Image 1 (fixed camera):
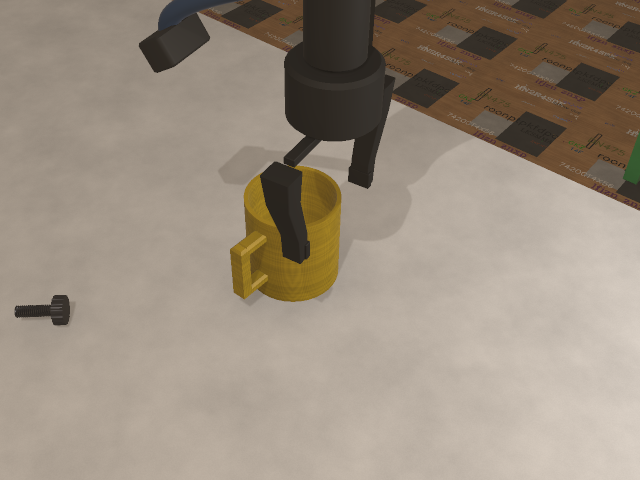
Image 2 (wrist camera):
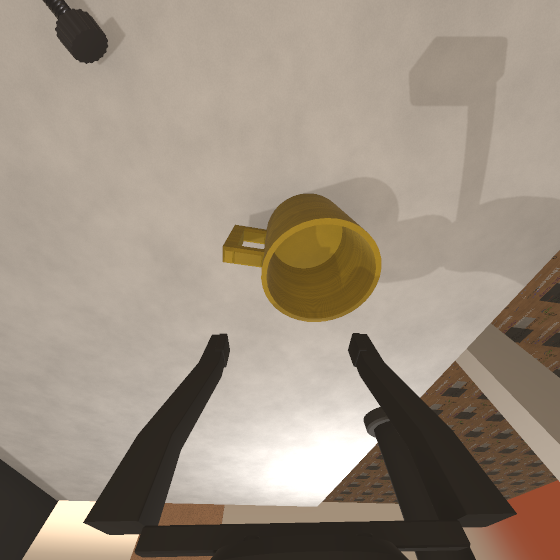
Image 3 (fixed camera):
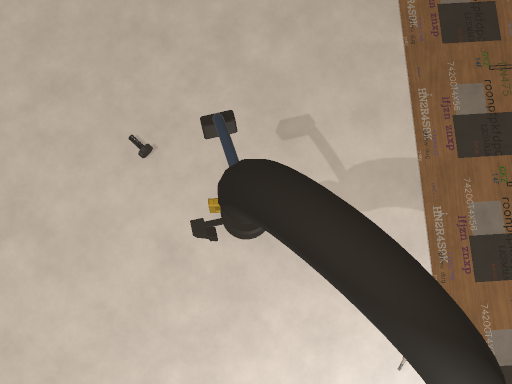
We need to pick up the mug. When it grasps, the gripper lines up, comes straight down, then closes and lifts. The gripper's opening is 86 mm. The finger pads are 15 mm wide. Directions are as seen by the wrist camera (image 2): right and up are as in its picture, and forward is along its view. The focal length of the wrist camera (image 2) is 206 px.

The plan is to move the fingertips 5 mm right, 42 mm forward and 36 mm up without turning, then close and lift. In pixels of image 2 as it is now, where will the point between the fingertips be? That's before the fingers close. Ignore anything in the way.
(292, 288)

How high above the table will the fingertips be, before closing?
41 mm

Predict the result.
A finger catches its edge, and pushes it aside.

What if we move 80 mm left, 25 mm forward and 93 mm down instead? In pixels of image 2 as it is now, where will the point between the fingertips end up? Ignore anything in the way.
(192, 445)

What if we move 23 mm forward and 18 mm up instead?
(288, 311)

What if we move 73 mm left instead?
(187, 341)

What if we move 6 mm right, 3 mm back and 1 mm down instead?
(298, 344)

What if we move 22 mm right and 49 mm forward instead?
(310, 326)

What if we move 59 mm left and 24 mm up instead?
(207, 308)

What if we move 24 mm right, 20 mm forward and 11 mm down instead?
(318, 347)

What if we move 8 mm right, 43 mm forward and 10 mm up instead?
(296, 317)
